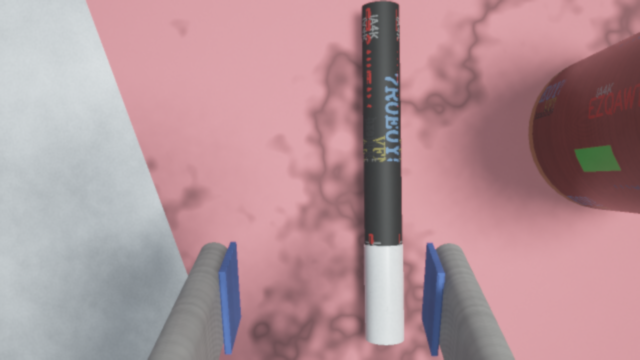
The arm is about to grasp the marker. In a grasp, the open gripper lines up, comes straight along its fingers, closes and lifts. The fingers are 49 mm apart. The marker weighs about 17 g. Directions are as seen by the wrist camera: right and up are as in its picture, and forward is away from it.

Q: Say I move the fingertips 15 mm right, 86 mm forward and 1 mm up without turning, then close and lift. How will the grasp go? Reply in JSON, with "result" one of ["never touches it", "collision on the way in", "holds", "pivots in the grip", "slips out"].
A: {"result": "holds"}

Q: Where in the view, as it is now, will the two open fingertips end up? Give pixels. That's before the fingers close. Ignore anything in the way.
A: (305, 241) and (421, 241)

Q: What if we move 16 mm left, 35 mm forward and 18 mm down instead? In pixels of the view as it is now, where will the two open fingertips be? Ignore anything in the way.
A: (205, 314) and (353, 315)

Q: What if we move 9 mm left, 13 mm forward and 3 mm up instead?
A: (216, 262) and (384, 263)
